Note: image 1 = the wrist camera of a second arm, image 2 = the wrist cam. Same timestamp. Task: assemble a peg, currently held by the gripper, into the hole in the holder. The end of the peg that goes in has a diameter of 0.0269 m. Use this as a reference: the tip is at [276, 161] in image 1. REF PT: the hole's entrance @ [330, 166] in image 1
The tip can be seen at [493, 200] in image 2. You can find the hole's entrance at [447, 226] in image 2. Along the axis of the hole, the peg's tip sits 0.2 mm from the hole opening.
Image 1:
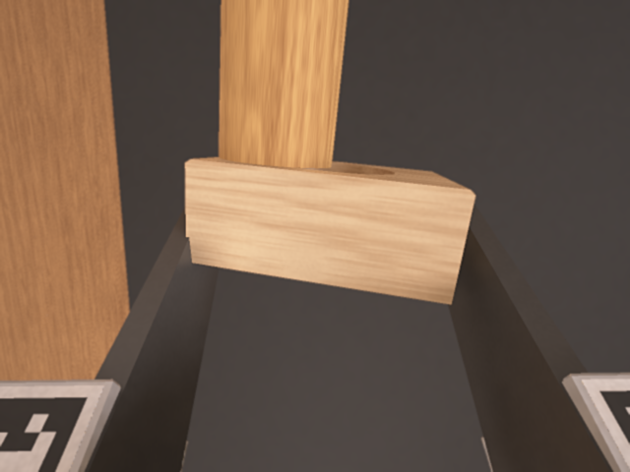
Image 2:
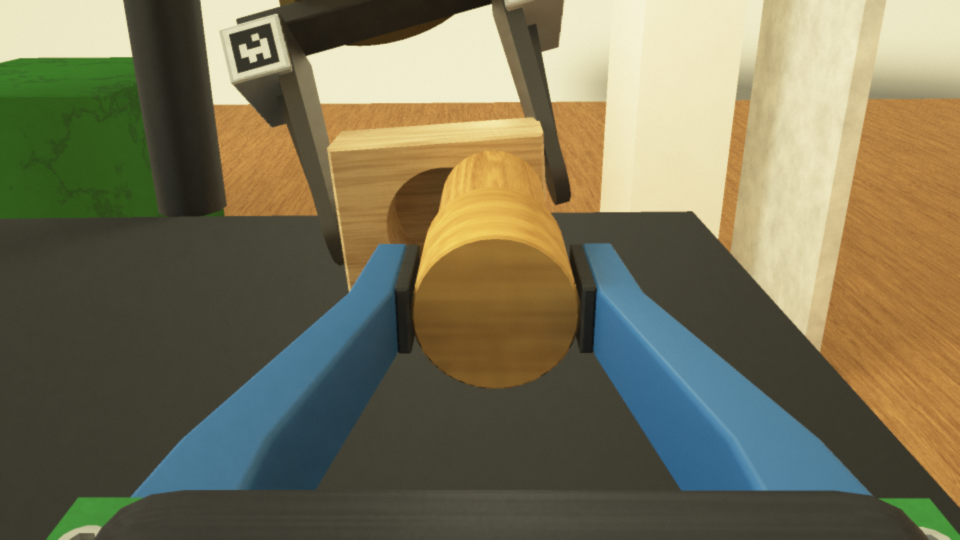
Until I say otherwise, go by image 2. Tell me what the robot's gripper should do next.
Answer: Shift the peg 12 mm to the left and 8 mm away from the viewer. Then push it straight in.
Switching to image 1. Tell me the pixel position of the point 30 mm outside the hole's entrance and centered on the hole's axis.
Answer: [344, 35]
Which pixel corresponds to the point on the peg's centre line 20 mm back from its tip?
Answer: [281, 72]
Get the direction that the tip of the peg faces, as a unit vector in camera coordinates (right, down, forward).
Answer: [-0.09, 0.96, 0.26]
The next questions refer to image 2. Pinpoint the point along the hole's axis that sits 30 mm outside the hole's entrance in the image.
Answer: [440, 268]
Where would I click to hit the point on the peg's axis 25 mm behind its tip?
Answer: [493, 231]
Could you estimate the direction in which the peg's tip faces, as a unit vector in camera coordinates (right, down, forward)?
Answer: [0.01, -0.37, 0.93]
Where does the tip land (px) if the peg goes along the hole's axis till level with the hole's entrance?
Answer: [493, 200]
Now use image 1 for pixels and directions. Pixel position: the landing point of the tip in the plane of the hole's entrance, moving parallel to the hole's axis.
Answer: [276, 162]
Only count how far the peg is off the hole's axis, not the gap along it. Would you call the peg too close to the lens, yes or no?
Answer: Yes
